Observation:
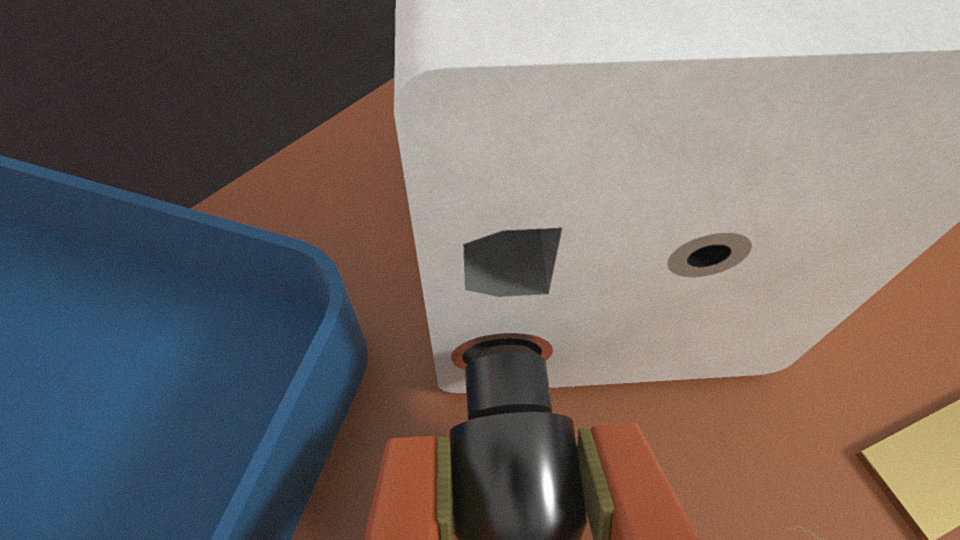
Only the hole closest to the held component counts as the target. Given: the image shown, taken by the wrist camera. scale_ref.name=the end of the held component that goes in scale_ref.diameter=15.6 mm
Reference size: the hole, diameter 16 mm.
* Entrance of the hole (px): (502, 355)
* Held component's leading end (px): (504, 354)
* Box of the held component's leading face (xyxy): [476, 344, 532, 364]
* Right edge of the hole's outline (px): (541, 351)
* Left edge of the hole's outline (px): (462, 358)
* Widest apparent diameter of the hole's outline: 80 px
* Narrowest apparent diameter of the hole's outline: 32 px
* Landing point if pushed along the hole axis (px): (503, 346)
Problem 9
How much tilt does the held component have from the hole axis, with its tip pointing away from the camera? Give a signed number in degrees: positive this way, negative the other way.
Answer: -4
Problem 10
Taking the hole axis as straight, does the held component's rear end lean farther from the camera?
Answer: Yes
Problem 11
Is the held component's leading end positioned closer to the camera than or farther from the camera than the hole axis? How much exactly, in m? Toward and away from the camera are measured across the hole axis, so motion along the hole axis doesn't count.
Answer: Closer, 0.0040 m
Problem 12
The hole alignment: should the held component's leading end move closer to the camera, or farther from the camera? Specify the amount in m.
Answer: Farther, 0.0040 m
